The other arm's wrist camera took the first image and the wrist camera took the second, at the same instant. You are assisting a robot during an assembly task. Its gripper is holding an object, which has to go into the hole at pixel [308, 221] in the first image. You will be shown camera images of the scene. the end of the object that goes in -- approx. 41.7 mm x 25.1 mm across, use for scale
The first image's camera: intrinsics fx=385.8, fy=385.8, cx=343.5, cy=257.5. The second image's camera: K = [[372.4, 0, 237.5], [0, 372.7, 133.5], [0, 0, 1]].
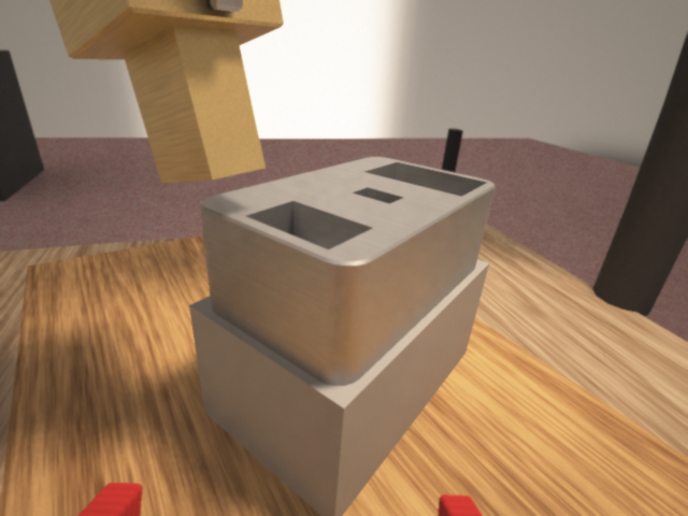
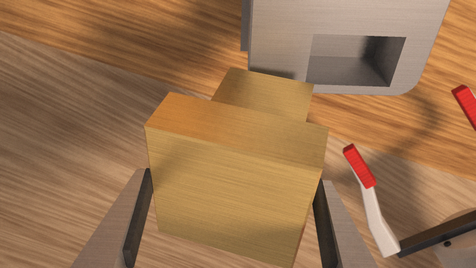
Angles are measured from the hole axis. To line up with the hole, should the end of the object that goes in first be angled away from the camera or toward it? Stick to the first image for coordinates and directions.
away
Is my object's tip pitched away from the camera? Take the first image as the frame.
No.
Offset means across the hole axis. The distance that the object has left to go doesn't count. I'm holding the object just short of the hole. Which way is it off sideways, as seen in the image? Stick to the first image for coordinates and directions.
Left.
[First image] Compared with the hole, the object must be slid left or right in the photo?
Right
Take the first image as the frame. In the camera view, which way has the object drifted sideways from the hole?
To the left
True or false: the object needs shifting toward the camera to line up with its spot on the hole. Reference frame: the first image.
True
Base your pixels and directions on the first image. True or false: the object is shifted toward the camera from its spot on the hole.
False
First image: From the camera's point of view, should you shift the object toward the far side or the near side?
The near side
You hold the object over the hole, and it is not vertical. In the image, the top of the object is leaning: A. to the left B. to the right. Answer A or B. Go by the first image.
A
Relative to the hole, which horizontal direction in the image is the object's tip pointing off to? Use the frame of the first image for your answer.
Right
